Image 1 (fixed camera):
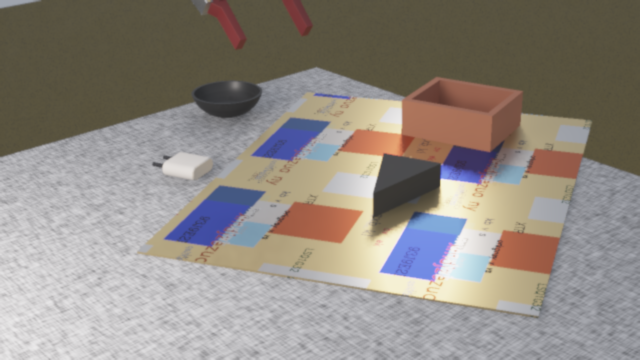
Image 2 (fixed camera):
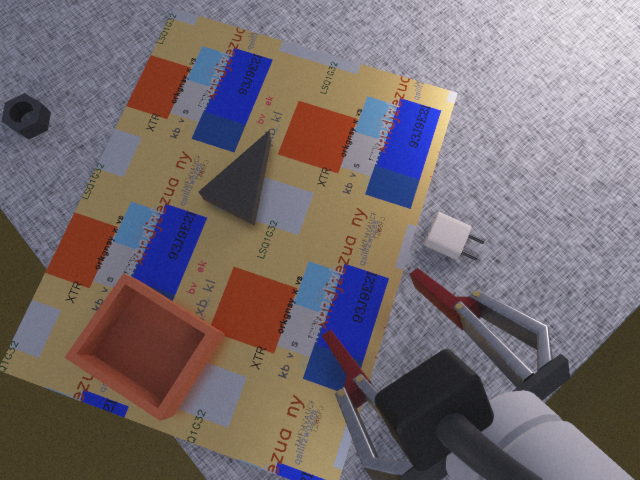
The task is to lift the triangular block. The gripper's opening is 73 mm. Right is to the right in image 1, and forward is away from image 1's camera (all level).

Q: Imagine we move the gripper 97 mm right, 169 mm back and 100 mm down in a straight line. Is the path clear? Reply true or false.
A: false
